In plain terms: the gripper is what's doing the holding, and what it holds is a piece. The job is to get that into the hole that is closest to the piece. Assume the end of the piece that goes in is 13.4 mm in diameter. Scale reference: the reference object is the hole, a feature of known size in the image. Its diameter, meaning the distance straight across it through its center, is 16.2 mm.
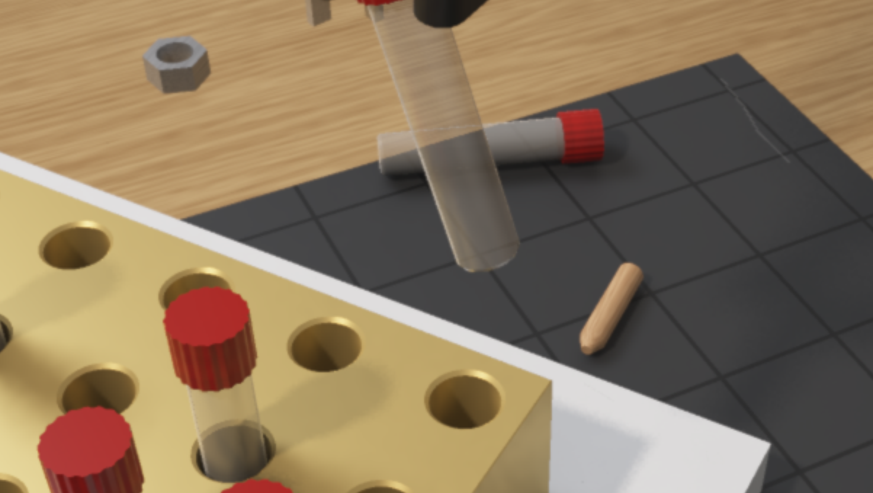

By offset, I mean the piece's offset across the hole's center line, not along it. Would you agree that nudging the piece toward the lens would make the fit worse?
No

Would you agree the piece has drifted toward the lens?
No

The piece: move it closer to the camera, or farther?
Closer

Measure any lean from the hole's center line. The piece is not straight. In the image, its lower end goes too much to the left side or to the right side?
right

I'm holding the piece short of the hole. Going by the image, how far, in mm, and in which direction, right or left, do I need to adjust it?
6 mm, left

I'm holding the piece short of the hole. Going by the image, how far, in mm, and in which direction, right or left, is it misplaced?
6 mm, right

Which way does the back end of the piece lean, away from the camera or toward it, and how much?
Away from the camera, 10.8 degrees.

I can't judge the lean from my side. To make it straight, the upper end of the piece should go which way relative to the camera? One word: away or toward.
toward
